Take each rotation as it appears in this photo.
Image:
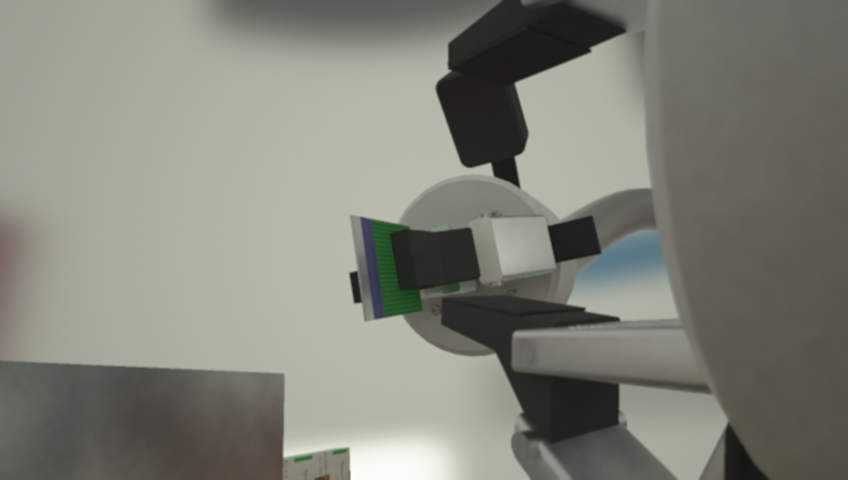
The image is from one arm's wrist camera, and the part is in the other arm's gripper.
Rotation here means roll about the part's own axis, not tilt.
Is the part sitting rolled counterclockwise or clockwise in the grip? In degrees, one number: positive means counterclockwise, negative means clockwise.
-2
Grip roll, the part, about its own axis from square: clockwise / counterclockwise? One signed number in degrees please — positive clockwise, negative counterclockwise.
2
